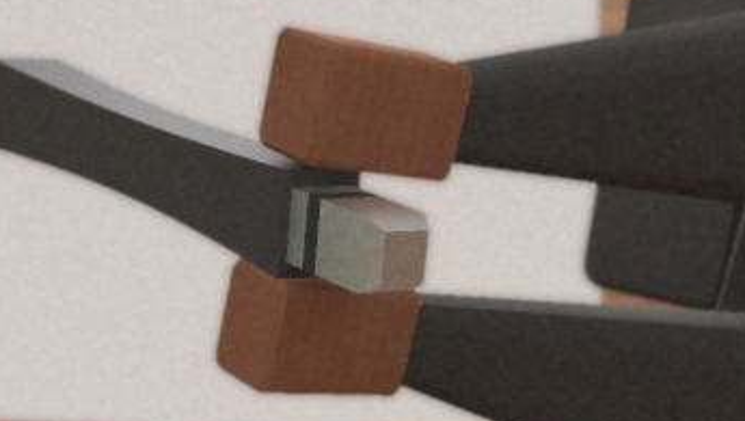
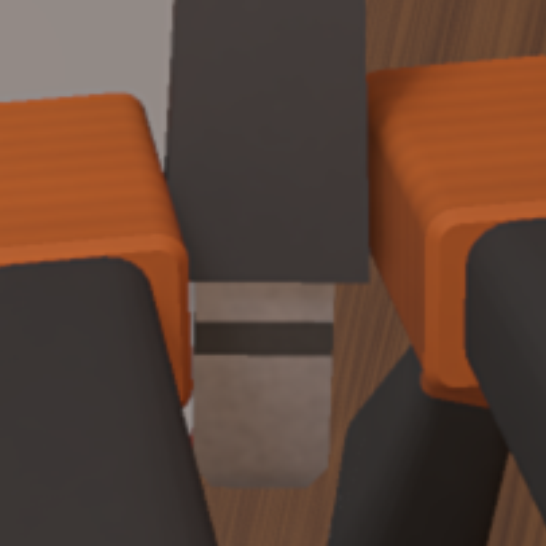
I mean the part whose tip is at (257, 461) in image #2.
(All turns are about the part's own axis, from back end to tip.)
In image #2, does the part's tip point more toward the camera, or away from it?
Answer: Away
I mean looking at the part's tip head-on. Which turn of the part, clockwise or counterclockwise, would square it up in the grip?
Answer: Clockwise
